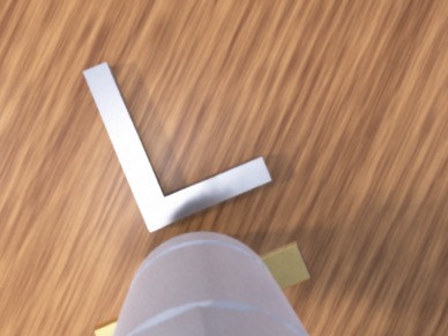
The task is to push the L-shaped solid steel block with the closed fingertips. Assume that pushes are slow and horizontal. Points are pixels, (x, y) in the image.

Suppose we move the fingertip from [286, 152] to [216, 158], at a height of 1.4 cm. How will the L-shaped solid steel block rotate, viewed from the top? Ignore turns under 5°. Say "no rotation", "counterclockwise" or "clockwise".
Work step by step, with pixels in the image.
In the image, it goes mostly left.
The center of mass is at [162, 161].
The push's line passes through the center of mass.
Pushing left, through the center of mass, slides it with almost no turn.
Answer: no rotation
